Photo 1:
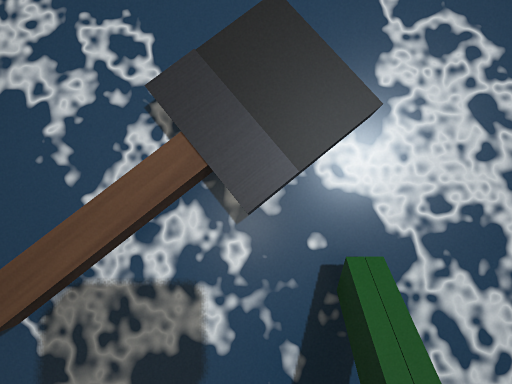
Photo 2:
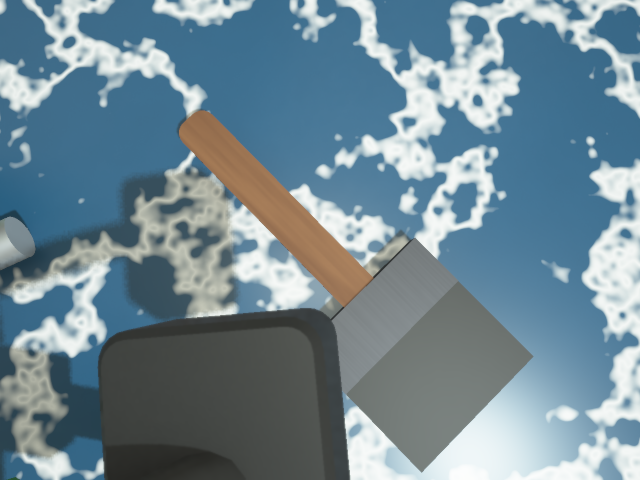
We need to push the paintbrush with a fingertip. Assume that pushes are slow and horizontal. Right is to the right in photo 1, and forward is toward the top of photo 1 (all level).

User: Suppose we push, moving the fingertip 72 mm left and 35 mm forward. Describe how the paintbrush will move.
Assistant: It slides, and turns clockwise by about 25° (seen from above).

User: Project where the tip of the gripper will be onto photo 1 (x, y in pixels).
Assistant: (178, 184)

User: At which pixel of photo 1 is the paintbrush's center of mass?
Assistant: (208, 143)

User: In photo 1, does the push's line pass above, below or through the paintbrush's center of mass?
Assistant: Below it

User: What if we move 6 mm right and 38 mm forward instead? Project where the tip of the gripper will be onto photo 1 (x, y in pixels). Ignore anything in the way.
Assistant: (367, 177)

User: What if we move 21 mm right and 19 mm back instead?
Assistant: (417, 324)
